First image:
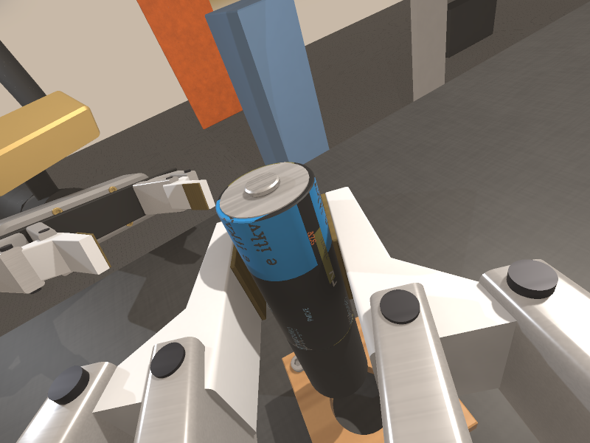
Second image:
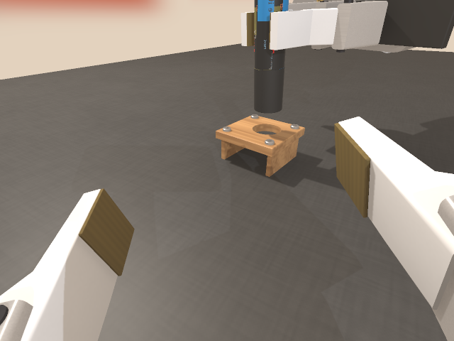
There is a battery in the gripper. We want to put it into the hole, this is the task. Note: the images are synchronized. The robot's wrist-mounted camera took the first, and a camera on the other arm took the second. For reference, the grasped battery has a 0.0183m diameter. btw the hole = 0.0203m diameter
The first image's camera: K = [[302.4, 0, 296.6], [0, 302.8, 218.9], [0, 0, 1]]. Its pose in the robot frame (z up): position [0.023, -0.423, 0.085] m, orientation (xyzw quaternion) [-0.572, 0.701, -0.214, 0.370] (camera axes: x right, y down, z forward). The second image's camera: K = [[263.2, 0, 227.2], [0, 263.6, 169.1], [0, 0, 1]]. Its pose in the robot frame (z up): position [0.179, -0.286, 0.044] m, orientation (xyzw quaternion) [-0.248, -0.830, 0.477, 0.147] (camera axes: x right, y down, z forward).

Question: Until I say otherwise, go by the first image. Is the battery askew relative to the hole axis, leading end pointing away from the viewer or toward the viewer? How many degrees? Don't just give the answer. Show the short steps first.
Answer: Leading end at (337, 366)
50 mm back along its center line: (288, 248)
If it were straight, that would be at (288, 260)
The difference has a component of 11.5 px away from the viewer
At about 3.54 px/mm, that's 11.5 / 3.54 = 3.2 mm
Its back end leans asin(3.2 / 50) = 4° that way, so its leading end points toward the viewer
Answer: Toward, 4°

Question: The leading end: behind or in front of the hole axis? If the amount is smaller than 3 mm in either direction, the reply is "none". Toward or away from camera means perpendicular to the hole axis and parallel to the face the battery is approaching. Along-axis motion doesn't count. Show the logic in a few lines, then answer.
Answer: The first image: leading end at (337, 366), hole at (360, 397)
The second image: leading end at (267, 108), hole at (266, 129)
Let g be the gap along the axis, d the offset away from the first image's camera, and s the offset to the right in the first image
s ≈ -2.9 mm
In the first image it looks 9.6 mm out along the axis: 0.32 g + 0.95 d + 0.04 s = 9.6
In the second image it looks 13.1 mm out along the axis: 0.93 g - 0.3 d + 0.2 s = 13.1
Solving: g = 16.2 mm, d = 4.8 mm
Answer: Behind

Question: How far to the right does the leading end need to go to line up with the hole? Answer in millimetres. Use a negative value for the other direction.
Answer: 2.9

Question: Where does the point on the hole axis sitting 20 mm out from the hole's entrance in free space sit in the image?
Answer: (350, 372)

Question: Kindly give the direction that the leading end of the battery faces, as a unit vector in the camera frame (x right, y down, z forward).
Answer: [0.28, 0.76, 0.58]

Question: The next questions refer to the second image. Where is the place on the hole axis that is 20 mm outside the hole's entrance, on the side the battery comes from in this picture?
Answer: (269, 100)

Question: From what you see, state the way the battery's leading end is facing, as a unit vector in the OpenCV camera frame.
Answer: [0.05, 0.85, 0.53]

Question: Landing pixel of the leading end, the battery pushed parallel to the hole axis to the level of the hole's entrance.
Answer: (266, 132)

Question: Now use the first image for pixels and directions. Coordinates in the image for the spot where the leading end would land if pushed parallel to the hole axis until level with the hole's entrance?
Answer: (346, 386)
